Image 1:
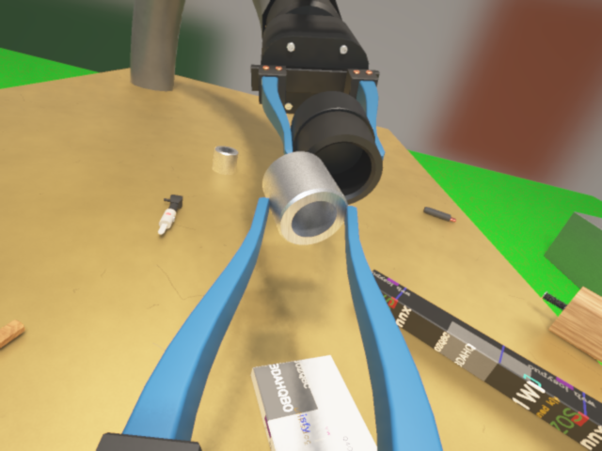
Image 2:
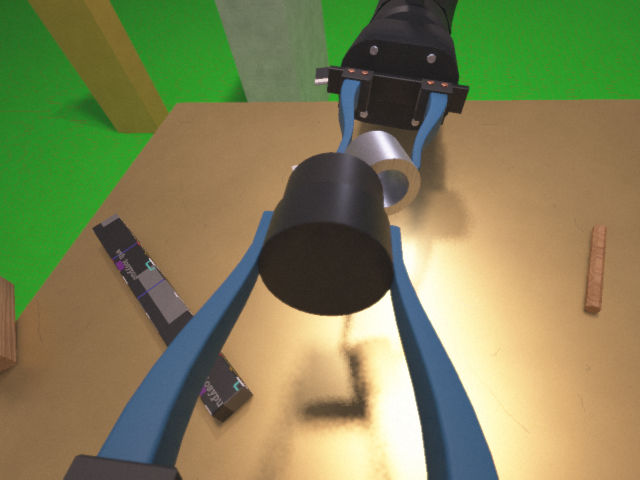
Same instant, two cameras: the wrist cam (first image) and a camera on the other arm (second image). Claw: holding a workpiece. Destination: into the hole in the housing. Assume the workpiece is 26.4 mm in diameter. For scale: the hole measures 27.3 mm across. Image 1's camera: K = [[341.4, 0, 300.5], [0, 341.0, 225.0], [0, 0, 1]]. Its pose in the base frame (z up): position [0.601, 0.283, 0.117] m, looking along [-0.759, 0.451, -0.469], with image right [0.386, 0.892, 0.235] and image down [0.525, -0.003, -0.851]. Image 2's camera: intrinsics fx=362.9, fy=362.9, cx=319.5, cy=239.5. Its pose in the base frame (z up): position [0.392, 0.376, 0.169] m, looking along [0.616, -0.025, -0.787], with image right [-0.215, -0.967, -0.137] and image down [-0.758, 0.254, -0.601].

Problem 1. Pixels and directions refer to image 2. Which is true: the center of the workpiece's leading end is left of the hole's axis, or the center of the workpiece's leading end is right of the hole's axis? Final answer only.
right
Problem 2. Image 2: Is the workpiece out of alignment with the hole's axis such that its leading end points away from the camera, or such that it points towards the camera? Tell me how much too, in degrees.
1 degree away
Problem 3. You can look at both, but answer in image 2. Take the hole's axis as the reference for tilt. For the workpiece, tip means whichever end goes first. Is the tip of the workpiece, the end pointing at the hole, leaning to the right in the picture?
Yes
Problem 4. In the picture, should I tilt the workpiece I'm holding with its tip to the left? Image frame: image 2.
Yes
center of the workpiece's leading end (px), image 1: (294, 180)
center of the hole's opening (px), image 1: (340, 173)
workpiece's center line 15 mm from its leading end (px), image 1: (306, 203)
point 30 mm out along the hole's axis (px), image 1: (352, 220)
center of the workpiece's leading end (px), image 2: (387, 189)
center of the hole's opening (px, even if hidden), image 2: (334, 196)
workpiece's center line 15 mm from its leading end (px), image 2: (376, 169)
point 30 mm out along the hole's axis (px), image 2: (338, 157)
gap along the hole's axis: 7.4 mm
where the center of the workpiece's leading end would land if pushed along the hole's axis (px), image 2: (388, 200)
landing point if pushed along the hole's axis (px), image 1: (293, 170)
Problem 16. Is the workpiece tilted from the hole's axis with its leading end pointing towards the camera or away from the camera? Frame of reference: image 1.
towards
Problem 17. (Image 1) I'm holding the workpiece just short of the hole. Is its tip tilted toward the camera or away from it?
Toward the camera.
